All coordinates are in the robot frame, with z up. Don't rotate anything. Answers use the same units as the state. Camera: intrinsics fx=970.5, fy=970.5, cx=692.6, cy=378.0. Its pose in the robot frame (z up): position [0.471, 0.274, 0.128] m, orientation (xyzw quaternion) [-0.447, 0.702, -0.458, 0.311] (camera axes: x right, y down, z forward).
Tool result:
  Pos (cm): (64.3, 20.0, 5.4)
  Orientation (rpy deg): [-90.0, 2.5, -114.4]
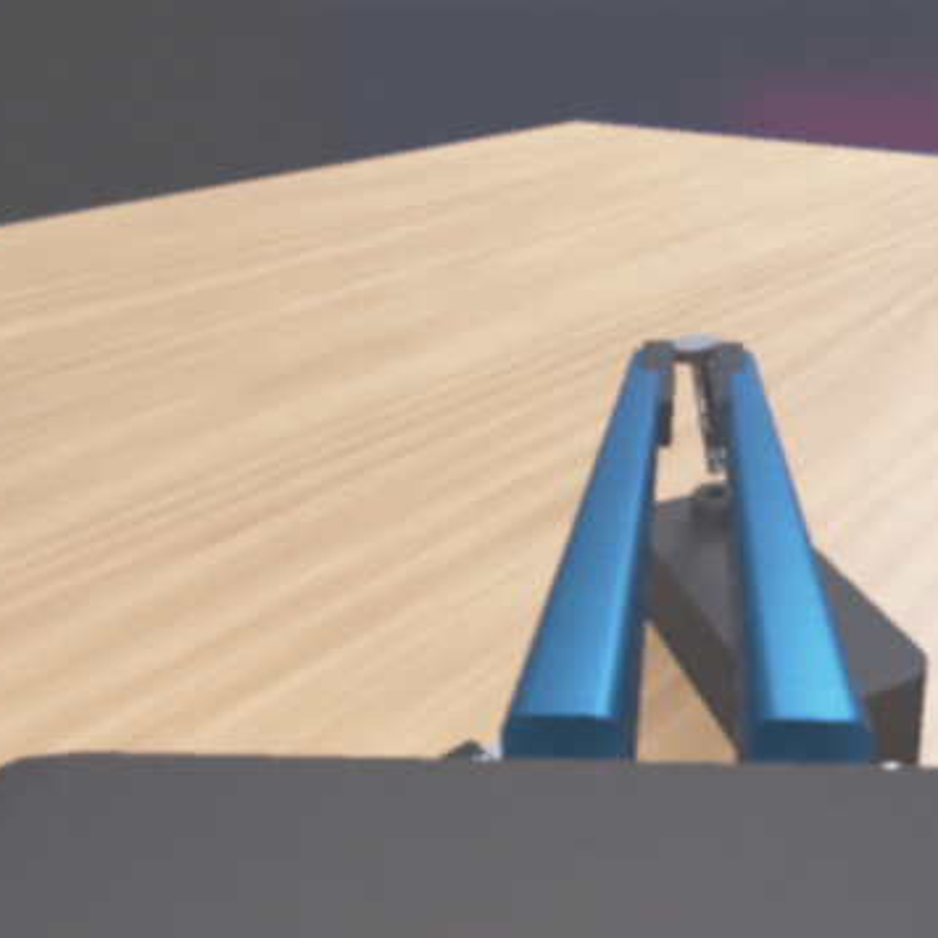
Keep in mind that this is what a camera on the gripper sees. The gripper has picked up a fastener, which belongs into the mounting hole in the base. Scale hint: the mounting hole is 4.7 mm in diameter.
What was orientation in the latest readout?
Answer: [-90.0, 2.5, -114.4]
